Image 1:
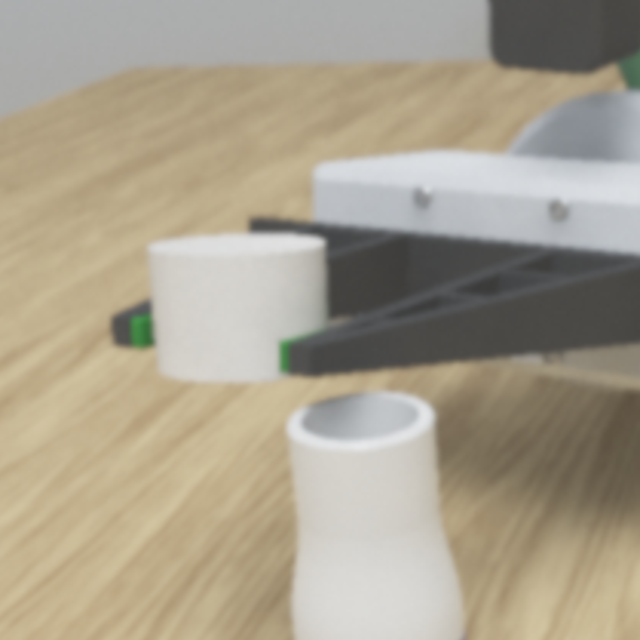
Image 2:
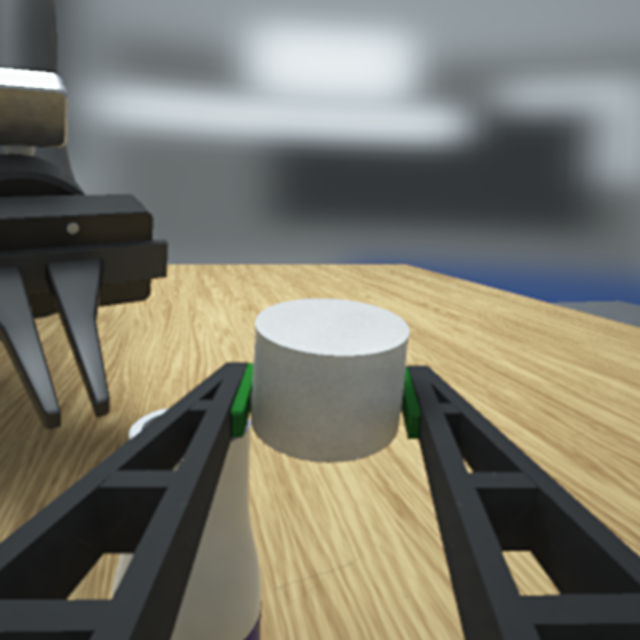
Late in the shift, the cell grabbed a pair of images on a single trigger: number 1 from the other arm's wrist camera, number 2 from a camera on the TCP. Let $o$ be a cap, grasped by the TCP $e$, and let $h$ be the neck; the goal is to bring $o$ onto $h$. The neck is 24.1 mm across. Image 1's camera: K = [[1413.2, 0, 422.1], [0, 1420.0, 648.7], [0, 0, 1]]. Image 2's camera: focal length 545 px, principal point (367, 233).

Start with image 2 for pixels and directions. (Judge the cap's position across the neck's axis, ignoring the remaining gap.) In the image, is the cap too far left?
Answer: No
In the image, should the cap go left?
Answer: Yes
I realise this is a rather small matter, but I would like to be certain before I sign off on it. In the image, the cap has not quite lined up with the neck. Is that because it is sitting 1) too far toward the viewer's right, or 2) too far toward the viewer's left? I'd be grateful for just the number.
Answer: 1
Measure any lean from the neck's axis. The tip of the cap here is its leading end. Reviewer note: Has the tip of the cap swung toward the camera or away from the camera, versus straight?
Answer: The tip has swung 9° away from the camera.
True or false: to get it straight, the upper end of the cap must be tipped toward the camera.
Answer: False
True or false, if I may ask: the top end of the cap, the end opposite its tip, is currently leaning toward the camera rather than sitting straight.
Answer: True
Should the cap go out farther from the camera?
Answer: Yes
